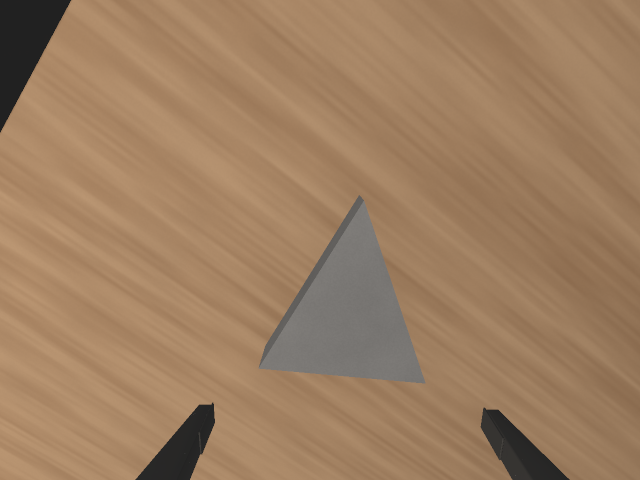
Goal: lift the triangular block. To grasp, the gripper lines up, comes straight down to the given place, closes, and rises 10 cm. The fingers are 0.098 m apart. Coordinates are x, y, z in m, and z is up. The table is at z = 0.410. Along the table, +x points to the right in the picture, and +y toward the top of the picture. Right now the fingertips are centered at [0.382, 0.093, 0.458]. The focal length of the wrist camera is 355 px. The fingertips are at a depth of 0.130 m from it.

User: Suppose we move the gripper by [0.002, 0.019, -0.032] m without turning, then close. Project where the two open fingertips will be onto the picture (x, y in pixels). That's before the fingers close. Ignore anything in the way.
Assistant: [237, 324] and [458, 327]

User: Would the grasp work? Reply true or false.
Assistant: true
